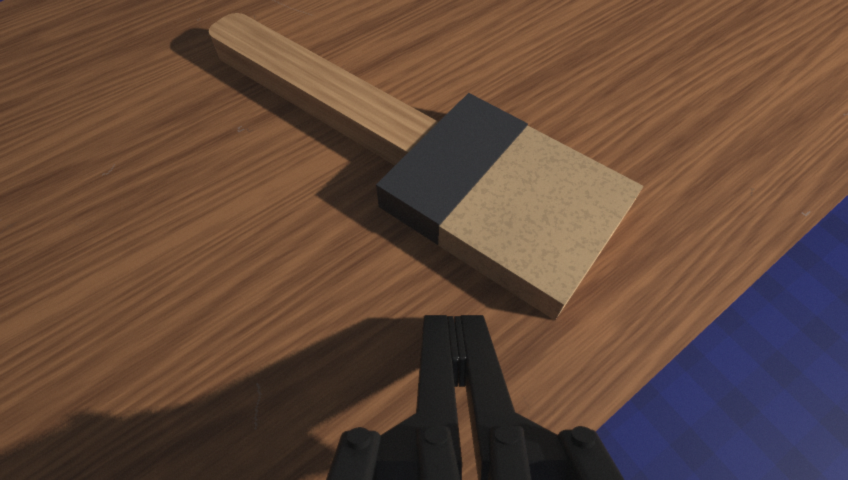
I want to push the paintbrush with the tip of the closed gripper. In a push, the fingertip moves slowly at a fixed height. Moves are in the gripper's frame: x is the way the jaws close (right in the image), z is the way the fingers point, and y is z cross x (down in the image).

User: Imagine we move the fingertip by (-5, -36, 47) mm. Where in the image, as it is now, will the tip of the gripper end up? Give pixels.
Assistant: (433, 170)

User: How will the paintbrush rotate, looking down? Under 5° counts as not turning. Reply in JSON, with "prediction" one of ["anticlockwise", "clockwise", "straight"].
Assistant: {"prediction": "anticlockwise"}
